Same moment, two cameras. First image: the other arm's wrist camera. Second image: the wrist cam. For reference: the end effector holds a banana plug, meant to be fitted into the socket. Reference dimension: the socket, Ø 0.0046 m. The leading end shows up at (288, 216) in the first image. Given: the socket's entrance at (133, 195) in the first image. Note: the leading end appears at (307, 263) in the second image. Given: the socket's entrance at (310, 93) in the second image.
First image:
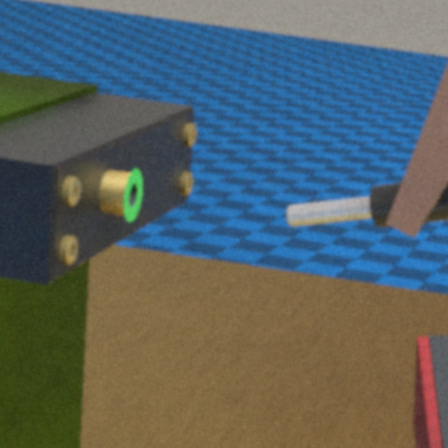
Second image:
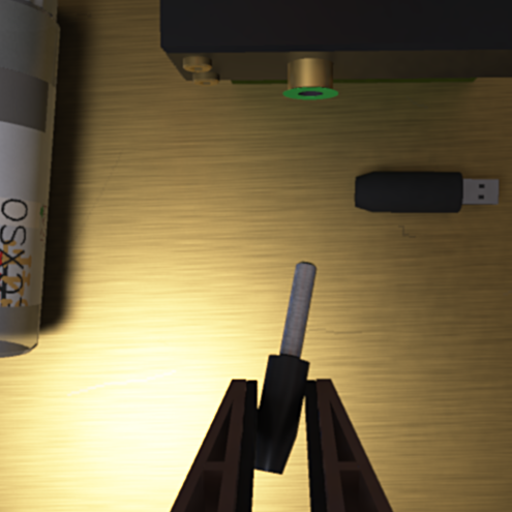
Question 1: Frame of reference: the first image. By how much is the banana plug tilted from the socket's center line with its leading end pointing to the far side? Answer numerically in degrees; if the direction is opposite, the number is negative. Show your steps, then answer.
If it were straight, the banana plug would be seen about 77° from end-on
It's seen about 64° from end-on
Its back end leans 77 - 64 = 13° to the near side, so its leading end points to the far side
=> 13
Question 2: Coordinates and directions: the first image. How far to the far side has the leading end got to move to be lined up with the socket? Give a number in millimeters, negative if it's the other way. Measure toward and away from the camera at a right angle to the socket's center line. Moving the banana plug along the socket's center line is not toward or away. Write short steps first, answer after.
The first image: leading end at (288, 216), socket at (133, 195)
The second image: leading end at (307, 263), socket at (310, 93)
Let g be the gap along the axis, d the offset away from the first image's camera, and s the offset downward in the first image
s ≈ -0.5 mm
In the first image it looks 29.0 mm out along the axis: 0.95 g + 0.33 d = 29.0
In the second image it looks -0.6 mm across the axis (right is positive): 0.97 d - 0.23 s = -0.6
Solving: g = 30.8 mm, d = -0.7 mm
=> 0.7
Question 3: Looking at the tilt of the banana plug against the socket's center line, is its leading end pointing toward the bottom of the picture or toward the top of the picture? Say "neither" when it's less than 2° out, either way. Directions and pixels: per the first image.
down
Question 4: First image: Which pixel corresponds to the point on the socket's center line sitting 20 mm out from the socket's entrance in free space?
(233, 210)
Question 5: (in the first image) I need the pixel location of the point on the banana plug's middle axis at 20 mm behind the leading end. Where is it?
(388, 205)
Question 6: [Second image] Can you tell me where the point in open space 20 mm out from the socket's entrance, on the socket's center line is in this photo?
(310, 204)
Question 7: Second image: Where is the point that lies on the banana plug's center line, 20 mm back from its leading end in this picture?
(287, 370)
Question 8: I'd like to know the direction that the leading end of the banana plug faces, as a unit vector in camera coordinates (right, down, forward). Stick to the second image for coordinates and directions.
[0.18, -0.96, 0.20]
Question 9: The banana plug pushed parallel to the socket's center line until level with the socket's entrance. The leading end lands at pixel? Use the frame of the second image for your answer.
(307, 92)
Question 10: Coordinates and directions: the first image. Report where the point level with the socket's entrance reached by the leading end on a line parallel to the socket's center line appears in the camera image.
(132, 192)
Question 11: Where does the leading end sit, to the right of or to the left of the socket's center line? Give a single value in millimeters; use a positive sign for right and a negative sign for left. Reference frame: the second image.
-0.6
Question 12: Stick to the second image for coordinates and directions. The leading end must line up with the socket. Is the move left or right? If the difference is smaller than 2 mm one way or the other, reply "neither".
neither
